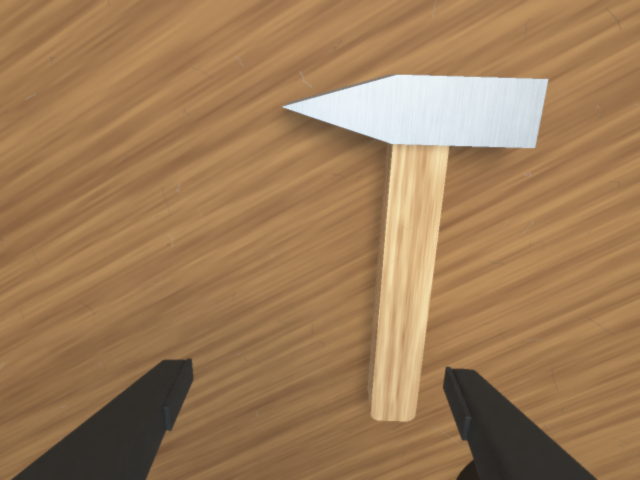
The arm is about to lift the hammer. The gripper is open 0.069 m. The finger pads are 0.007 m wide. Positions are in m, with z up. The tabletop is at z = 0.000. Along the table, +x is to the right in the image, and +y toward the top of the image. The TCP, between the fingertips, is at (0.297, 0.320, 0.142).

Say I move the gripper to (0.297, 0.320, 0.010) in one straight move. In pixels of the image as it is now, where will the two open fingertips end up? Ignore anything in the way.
(259, 220) and (386, 224)

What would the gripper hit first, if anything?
The hammer

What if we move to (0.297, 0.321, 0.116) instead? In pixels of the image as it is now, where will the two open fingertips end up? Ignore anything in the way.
(214, 317) and (425, 324)

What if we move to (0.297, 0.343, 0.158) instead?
(162, 327) and (471, 337)

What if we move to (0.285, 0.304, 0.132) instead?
(169, 392) and (393, 399)

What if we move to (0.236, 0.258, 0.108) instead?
(78, 446) and (253, 452)

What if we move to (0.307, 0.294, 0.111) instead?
(252, 376) and (445, 382)

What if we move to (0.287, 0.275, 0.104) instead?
(205, 404) and (383, 410)

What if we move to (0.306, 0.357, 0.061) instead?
(260, 174) and (427, 179)
